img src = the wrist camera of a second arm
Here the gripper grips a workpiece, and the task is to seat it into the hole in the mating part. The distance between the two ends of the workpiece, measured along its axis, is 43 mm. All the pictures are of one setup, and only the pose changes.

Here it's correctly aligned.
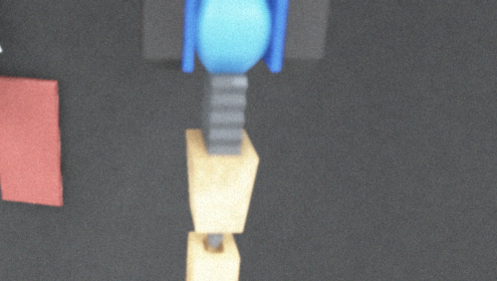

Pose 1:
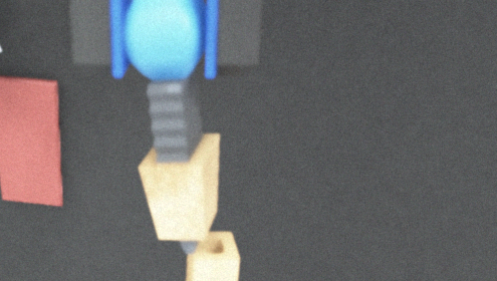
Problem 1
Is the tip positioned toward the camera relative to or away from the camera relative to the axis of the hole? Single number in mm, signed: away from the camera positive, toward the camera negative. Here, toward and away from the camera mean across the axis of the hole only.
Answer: -2.8
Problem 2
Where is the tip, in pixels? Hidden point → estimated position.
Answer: (191, 250)

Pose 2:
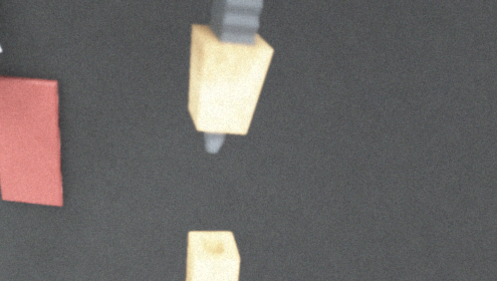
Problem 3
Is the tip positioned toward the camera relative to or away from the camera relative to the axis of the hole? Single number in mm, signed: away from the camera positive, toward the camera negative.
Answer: 0.7
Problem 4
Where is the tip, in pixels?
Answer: (211, 149)

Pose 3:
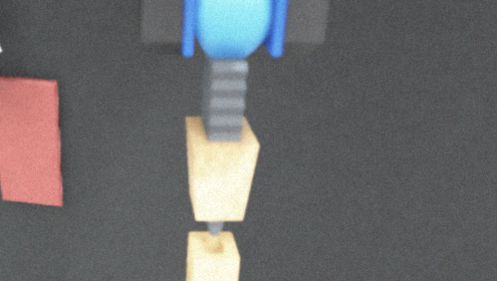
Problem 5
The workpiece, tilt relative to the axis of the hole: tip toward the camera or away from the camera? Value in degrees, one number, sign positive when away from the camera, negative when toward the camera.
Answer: 0
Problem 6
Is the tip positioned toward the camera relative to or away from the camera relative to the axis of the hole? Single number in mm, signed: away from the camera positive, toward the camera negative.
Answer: -0.2
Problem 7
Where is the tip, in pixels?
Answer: (213, 232)
